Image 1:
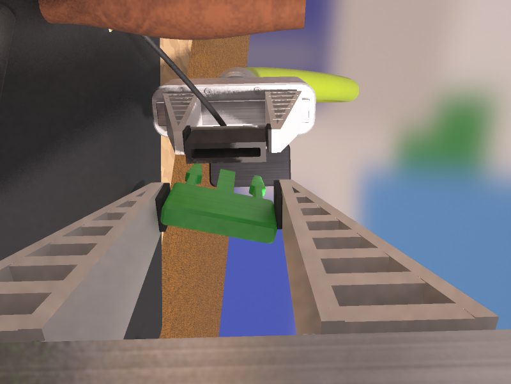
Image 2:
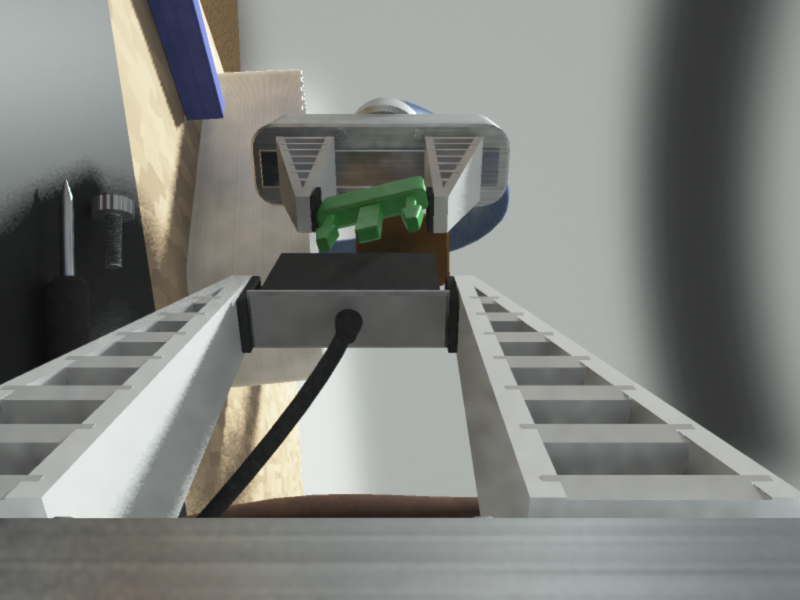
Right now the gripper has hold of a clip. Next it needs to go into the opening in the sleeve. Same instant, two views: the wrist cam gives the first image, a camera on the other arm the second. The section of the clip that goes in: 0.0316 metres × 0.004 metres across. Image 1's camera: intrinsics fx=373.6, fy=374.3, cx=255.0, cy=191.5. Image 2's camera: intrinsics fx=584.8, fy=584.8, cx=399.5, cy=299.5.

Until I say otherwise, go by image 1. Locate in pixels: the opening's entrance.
(225, 152)
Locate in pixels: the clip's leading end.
(227, 174)
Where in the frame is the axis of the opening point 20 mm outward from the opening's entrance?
(223, 166)
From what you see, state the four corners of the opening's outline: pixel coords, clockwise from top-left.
(190, 149), (260, 147), (260, 156), (191, 158)
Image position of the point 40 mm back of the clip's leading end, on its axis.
(220, 216)
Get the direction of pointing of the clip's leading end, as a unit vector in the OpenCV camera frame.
[-0.02, -0.38, 0.92]
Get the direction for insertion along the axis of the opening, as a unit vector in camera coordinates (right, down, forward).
[-0.02, -0.38, 0.92]
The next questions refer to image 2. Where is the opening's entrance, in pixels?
(358, 271)
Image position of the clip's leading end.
(367, 235)
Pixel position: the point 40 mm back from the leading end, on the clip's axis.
(373, 200)
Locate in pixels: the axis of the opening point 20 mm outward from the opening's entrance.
(362, 246)
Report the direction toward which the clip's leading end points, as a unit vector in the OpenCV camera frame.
[0.00, 0.39, -0.92]
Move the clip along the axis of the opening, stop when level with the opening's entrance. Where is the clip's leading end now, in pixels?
(363, 256)
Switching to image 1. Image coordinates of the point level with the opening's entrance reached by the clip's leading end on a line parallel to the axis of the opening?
(229, 160)
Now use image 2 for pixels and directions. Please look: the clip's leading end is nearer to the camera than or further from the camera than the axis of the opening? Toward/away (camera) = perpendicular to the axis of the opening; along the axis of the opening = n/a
nearer
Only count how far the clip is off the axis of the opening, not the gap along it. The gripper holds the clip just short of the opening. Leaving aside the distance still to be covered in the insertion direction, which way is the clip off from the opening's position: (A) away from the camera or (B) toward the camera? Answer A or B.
B
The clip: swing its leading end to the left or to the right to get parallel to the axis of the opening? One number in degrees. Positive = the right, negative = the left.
0
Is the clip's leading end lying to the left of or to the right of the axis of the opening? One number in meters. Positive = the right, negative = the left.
+0.0007
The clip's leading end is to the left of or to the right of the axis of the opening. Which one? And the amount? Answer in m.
right, 0.0007 m
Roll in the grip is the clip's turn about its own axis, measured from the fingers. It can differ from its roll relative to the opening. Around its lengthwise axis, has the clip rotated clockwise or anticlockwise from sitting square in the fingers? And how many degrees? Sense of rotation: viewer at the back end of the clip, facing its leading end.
clockwise, 13°
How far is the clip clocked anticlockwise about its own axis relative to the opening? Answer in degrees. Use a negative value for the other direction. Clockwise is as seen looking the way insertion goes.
-13
